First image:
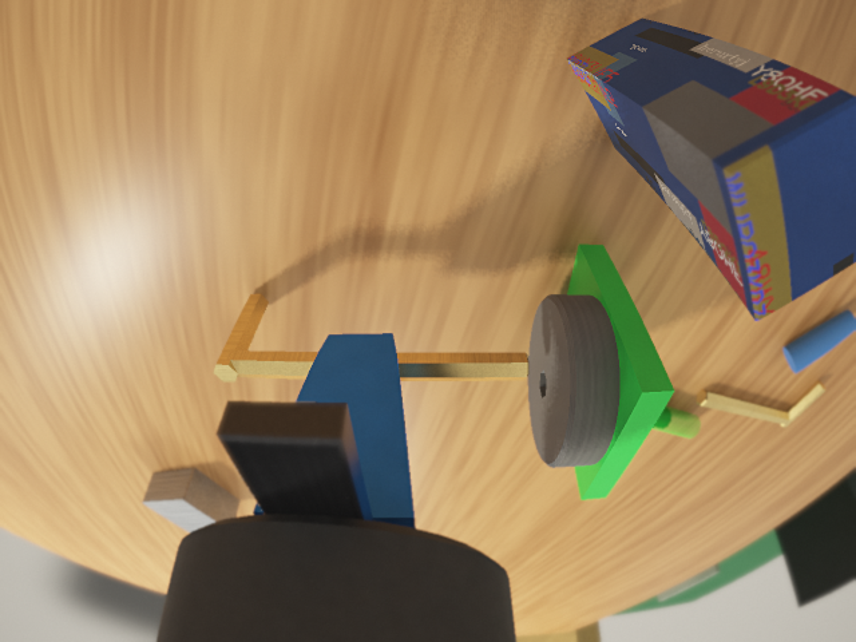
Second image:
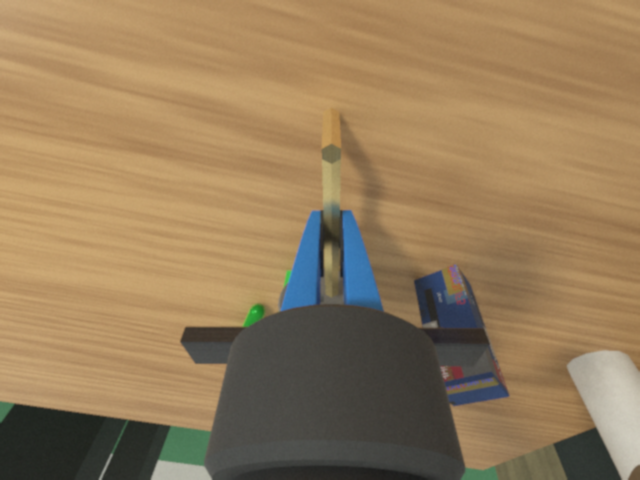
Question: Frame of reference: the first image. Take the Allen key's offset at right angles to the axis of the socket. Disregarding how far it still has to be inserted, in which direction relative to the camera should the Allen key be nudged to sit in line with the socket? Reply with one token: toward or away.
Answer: away

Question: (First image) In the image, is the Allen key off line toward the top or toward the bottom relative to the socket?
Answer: Toward the top

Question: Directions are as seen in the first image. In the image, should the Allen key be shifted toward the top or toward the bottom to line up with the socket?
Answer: Toward the bottom

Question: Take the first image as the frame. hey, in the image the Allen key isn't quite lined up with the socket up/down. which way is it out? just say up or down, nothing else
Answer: up
